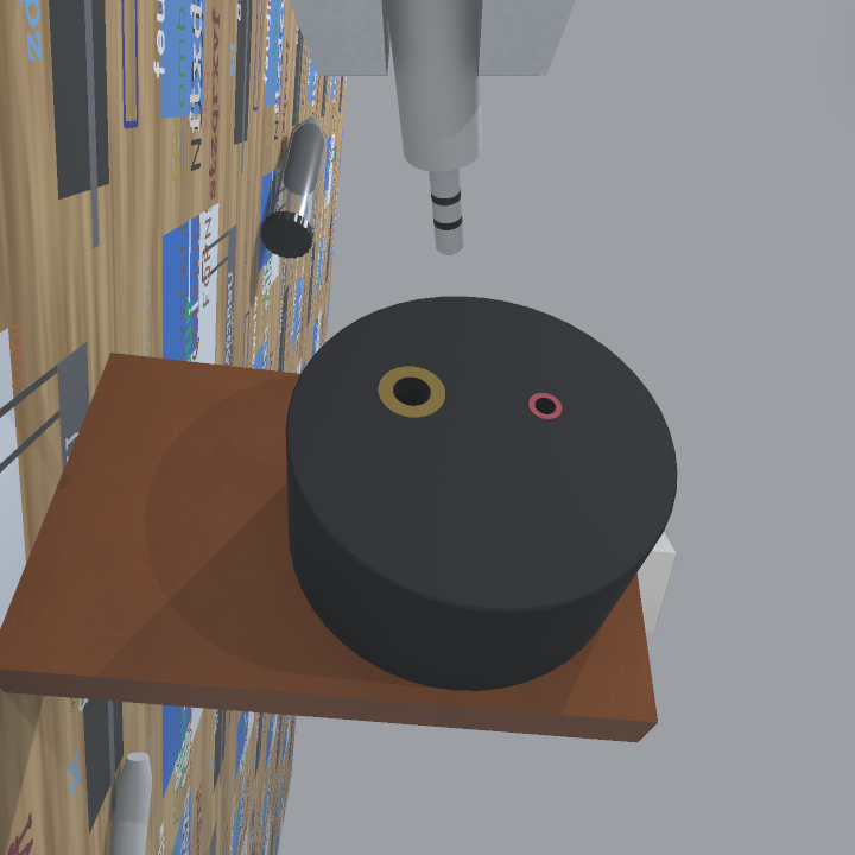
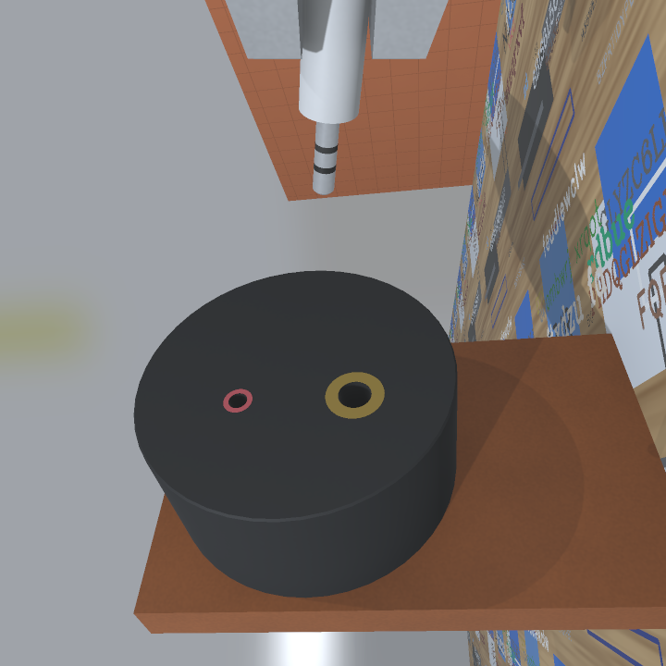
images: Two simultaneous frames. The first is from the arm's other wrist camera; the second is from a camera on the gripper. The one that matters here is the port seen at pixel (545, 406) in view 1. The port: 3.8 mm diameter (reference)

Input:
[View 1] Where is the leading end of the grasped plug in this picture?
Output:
(449, 248)
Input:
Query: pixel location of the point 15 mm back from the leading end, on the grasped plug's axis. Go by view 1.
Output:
(442, 141)
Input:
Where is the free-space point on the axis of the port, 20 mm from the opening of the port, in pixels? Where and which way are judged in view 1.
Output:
(575, 323)
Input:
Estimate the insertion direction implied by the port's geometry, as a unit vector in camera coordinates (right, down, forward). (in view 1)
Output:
[-0.12, 0.62, 0.77]
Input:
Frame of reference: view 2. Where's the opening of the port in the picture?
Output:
(237, 400)
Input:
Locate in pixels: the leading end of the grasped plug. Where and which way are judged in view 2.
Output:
(323, 190)
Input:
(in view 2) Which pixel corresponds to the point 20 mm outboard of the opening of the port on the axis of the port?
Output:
(211, 329)
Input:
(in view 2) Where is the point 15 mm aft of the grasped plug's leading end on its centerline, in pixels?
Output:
(329, 102)
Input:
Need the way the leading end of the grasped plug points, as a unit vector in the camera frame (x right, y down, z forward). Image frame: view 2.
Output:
[-0.08, 0.70, 0.71]
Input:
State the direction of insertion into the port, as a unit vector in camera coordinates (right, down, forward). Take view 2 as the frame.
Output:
[0.12, 0.71, 0.70]
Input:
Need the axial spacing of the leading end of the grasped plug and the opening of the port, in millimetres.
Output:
39.6
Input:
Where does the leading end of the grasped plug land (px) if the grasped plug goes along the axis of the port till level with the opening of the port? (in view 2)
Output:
(349, 356)
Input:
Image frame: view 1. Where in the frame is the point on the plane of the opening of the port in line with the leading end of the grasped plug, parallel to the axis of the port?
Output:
(415, 439)
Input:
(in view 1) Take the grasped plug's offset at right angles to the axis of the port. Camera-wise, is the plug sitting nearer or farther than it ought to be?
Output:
nearer
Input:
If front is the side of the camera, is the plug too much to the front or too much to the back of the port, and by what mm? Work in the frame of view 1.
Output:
Too much to the front, 14.8 mm.
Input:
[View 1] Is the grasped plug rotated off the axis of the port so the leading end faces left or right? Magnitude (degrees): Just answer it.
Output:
11.3 degrees right
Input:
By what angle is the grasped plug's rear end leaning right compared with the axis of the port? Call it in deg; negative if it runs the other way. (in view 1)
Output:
-11.3
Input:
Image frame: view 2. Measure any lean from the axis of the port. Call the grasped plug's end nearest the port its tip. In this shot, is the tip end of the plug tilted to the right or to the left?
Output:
It's tilted to the left.
